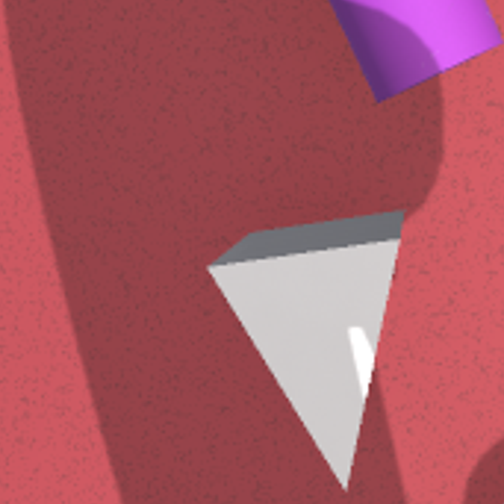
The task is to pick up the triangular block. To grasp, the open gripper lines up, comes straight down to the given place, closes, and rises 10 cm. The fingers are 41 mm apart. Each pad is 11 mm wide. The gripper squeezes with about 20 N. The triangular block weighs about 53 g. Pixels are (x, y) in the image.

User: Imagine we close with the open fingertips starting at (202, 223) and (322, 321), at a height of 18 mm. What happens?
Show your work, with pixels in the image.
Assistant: Way in: a finger hits the triangular block at (296, 368).
Answer: A finger hits the triangular block on the way in.
